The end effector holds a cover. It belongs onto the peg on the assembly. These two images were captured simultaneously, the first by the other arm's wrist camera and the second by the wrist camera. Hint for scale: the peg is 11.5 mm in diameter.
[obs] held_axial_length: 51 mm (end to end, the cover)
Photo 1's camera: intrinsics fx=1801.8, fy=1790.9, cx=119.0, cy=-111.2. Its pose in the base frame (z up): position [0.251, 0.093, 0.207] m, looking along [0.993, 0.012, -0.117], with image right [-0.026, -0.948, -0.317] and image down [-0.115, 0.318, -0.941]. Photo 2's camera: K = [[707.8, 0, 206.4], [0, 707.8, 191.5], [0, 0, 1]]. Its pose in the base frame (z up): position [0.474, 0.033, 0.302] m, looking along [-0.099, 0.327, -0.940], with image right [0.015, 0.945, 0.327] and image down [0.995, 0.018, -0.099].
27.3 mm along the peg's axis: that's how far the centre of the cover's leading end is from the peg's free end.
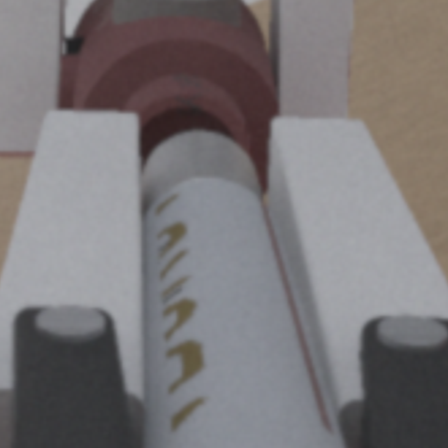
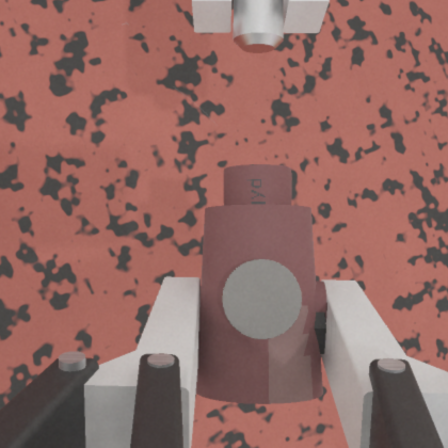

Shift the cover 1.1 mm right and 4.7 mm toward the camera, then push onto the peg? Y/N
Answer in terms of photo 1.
Yes. It's already straight, so go ahead.
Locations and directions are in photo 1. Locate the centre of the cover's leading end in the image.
(184, 159)
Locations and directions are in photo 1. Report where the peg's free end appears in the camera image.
(198, 182)
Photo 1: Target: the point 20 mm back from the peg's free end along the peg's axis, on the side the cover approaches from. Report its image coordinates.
(190, 134)
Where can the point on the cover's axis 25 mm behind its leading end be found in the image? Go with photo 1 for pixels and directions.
(175, 108)
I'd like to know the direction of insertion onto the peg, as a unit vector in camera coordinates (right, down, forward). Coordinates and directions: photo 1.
[0.00, 0.11, -0.99]
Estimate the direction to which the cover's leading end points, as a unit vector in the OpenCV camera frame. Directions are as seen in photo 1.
[0.01, 0.11, -0.99]
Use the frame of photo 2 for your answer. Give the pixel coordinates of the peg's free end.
(258, 48)
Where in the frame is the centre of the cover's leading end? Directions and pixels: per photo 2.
(257, 168)
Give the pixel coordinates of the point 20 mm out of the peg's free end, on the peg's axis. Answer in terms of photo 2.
(257, 134)
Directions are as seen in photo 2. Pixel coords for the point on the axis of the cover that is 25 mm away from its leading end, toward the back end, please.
(258, 276)
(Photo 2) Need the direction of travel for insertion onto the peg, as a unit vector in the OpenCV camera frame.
[0.01, -1.00, 0.09]
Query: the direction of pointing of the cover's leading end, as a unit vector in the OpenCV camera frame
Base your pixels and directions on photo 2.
[0.00, -1.00, 0.10]
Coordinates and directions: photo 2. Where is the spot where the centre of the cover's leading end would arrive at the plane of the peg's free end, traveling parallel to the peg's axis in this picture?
(257, 54)
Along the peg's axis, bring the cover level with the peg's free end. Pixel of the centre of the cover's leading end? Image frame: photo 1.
(194, 229)
